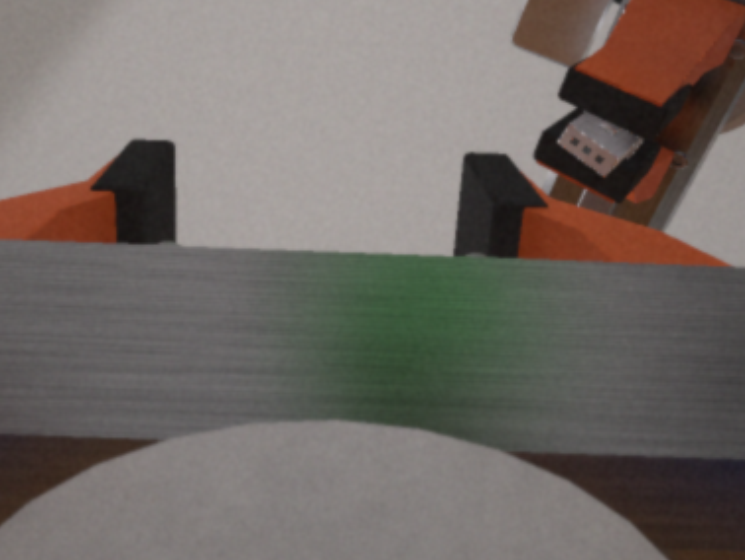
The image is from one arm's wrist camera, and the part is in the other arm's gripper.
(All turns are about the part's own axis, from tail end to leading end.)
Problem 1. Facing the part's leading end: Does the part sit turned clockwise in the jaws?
Yes
